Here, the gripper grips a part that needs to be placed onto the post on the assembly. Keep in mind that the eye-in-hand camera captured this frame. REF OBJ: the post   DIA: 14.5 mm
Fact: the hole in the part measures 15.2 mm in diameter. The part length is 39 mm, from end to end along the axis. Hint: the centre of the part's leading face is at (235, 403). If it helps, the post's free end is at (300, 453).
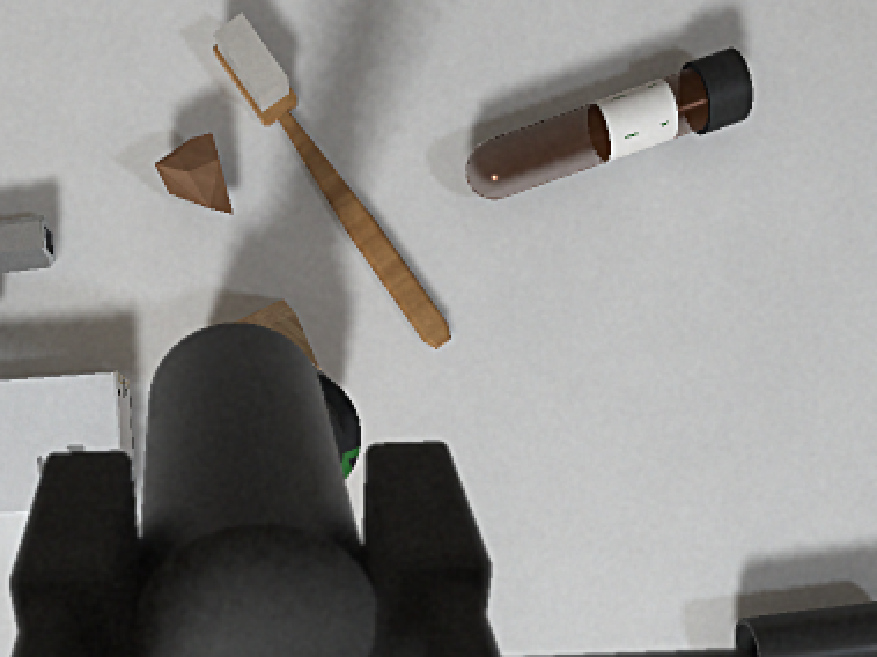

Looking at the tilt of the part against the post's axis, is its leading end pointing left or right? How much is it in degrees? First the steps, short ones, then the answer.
Leading end at (235, 403)
30 mm back along its center line: (250, 559)
If it were straight, that would be at (235, 441)
The difference has a component of 13.4 px right
At about 12.45 px/mm, that's 13.4 / 12.45 = 1.1 mm
Its rear end leans asin(1.1 / 30) = 2° that way, so its leading end points left
Final answer: left, 2°
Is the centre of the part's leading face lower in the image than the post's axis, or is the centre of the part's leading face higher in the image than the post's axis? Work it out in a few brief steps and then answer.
Leading end at (235, 403), post at (300, 453)
Gap along the axis ≈ 25.7 mm
Pushed straight on, it lands at (236, 384)
Its miss has a component of 69.8 px toward the top of the picture
Scale that way ≈ 7.68 px/mm
Offset = 69.8 / 7.68 = 9.1 mm
Final answer: higher
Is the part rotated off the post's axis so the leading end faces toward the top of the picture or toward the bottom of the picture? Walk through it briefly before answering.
Leading end at (235, 403)
30 mm back along its center line: (250, 559)
If it were straight, that would be at (235, 441)
The difference has a component of 122.3 px toward the bottom of the picture
At about 12.23 px/mm, that's 122.3 / 12.23 = 10.0 mm
Its rear end leans asin(10.0 / 30) = 19° that way, so its leading end points toward the top of the picture
Final answer: up
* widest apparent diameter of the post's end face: 33 px
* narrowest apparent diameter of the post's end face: 32 px
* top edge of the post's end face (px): (300, 437)
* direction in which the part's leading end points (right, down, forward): [-0.09, -0.55, 0.83]
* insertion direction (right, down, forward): [-0.06, -0.24, 0.97]
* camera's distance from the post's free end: 14.1 cm
